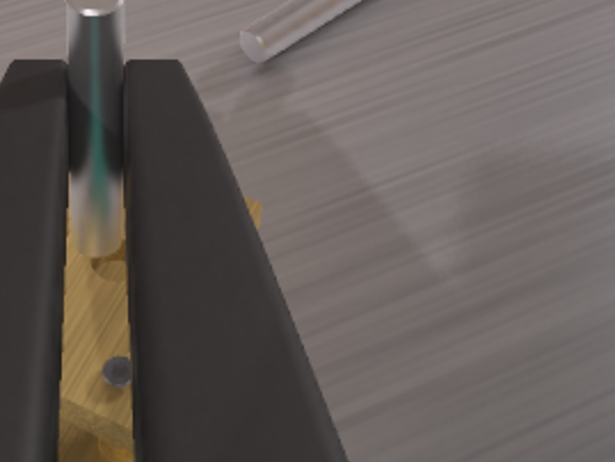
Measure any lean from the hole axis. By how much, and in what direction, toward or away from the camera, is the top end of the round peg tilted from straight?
5° away from the camera
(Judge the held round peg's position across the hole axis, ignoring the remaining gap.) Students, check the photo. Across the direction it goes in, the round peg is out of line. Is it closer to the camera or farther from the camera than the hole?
Closer
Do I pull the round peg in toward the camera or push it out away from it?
Push it out away from the camera, 2.1 mm.
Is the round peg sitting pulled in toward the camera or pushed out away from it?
Pulled in toward the camera, 2.1 mm.
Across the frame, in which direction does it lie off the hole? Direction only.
left
